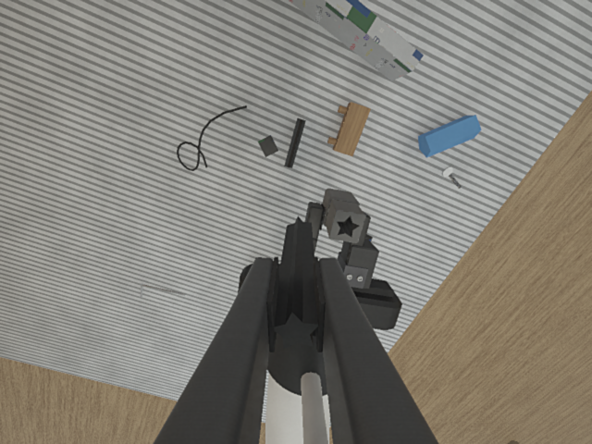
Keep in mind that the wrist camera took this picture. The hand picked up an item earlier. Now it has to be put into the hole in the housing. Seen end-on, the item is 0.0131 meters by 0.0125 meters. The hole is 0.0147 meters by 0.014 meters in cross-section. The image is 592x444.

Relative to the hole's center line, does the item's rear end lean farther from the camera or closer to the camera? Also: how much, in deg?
0 degrees
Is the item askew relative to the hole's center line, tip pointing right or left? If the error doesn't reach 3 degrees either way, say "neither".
neither
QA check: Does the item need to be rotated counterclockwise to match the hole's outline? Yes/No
No
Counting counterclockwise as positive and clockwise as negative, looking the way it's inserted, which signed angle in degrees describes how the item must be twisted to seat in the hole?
-18°
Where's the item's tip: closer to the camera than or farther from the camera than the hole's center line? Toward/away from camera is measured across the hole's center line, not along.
Closer
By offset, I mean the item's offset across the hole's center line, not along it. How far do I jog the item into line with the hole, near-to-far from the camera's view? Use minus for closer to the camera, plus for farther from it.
+14.7 mm
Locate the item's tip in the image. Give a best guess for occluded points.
(299, 227)
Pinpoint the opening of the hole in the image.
(347, 227)
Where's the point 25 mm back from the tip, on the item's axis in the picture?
(298, 251)
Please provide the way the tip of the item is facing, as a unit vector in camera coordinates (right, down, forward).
[0.03, -0.39, 0.92]
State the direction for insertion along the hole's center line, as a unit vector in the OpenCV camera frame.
[0.01, -0.38, 0.92]
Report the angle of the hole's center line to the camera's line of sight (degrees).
26
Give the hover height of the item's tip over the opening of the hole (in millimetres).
17.4
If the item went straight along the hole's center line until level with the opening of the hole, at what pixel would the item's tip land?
(299, 215)
